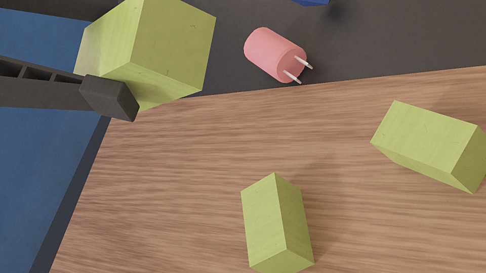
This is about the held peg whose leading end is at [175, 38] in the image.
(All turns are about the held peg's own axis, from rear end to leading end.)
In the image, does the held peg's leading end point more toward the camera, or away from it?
toward
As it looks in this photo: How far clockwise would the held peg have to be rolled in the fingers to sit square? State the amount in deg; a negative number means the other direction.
9
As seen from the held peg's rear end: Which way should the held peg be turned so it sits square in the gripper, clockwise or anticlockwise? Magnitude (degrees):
9° anticlockwise
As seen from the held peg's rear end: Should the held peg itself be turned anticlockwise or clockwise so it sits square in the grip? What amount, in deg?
9° anticlockwise
